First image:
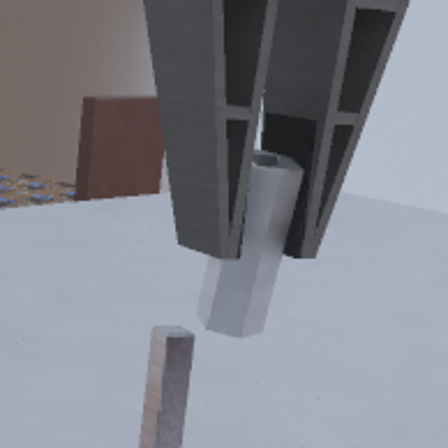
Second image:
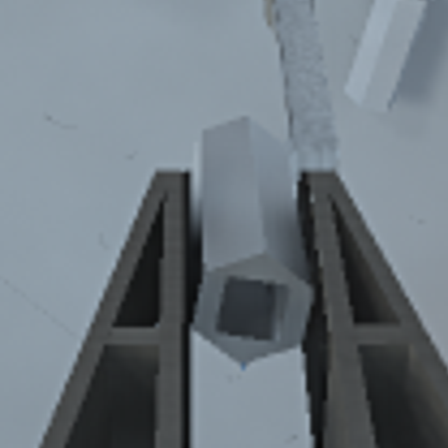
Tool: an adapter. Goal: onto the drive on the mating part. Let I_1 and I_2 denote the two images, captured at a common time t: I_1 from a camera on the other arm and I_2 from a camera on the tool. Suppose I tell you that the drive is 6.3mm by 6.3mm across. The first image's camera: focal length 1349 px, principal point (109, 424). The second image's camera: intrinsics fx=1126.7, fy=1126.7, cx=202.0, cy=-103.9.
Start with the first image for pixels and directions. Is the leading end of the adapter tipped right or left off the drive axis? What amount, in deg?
Left, 6 degrees

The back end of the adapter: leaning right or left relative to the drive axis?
Right

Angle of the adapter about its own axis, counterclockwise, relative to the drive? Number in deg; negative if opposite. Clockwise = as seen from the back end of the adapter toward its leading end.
-11

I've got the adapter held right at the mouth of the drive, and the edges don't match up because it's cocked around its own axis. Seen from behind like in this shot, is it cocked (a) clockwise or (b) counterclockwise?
a

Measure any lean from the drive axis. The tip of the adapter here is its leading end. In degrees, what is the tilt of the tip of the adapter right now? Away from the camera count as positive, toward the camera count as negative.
+10°

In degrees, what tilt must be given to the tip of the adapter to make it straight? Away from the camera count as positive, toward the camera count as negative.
-10°

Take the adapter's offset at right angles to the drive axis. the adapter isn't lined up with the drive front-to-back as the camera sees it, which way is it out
back, away from the camera

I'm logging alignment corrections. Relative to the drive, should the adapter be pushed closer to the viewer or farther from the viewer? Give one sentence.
It should be pushed closer to the viewer.

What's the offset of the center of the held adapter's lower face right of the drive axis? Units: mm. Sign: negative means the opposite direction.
10.3

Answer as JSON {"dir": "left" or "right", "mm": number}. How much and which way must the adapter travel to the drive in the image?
{"dir": "left", "mm": 10.3}
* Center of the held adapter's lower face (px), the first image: (228, 324)
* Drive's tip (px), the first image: (173, 329)
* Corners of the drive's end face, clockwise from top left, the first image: (155, 325), (179, 325), (192, 332), (168, 333)
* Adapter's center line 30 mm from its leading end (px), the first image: (264, 176)
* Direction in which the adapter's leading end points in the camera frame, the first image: [-0.18, 0.86, 0.47]
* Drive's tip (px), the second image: (315, 170)
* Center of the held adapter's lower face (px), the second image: (237, 160)
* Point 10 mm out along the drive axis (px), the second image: (323, 221)
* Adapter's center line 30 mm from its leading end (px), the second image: (251, 293)
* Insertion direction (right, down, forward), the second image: [-0.01, -0.42, 0.91]
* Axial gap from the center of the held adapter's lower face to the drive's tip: 1.4 mm
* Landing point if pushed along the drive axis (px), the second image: (237, 154)
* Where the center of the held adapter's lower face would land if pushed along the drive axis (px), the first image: (227, 331)
